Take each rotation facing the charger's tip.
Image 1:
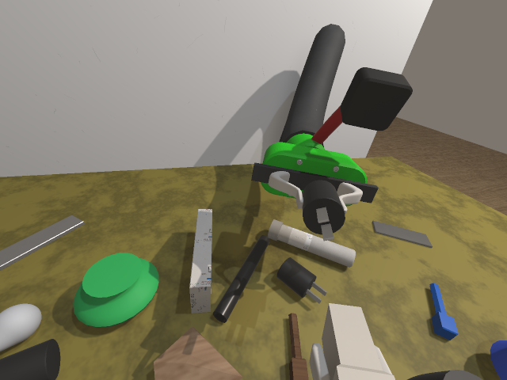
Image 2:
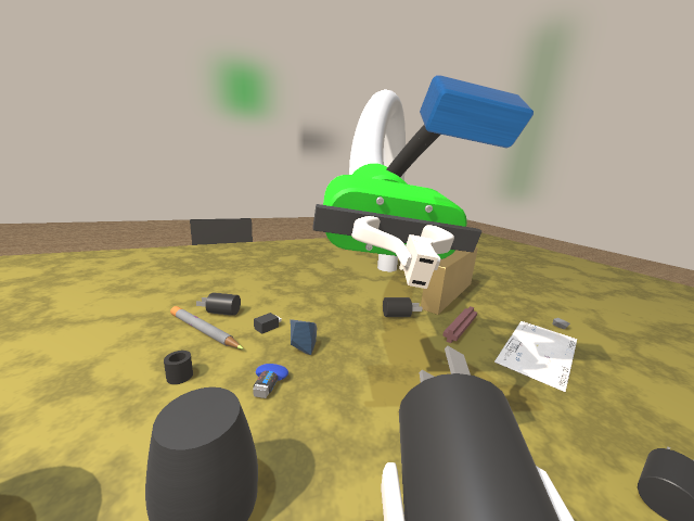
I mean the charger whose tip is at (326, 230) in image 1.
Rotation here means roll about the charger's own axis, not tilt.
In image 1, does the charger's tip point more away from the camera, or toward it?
toward
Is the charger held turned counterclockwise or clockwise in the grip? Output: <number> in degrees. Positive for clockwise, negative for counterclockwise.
-29.8
